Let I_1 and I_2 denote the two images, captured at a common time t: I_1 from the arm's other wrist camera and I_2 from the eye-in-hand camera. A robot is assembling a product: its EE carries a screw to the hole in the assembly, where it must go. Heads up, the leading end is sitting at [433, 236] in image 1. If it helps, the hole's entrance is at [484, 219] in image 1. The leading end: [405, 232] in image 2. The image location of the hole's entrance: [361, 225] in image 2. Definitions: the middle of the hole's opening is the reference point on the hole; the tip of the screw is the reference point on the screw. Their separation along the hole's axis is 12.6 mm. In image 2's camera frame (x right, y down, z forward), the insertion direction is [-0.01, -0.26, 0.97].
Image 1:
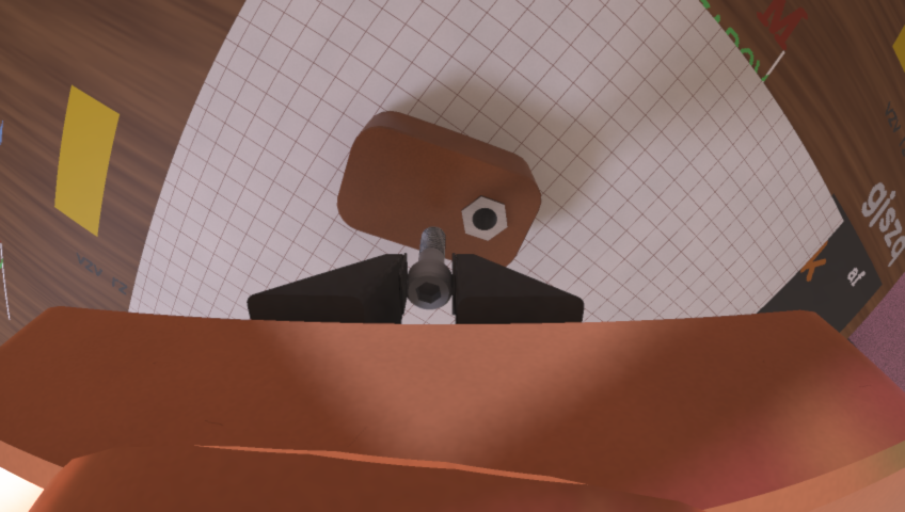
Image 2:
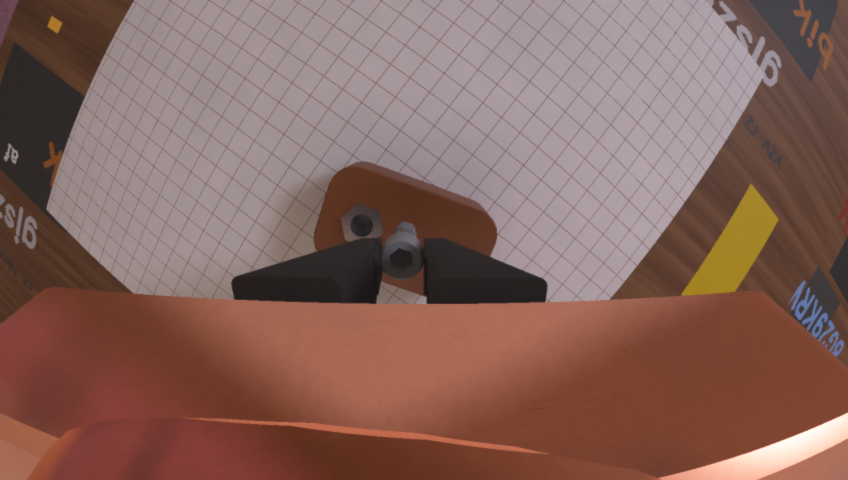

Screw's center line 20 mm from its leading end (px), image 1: [430, 269]
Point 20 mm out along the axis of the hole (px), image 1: [488, 247]
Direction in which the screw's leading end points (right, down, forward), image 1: [0.01, -0.50, 0.86]
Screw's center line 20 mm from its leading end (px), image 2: [403, 248]
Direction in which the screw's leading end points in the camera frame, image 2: [-0.01, -0.26, 0.97]
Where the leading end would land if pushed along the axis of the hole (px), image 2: [406, 224]
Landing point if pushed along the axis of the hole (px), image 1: [435, 219]
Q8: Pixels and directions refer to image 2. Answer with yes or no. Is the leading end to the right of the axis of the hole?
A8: Yes
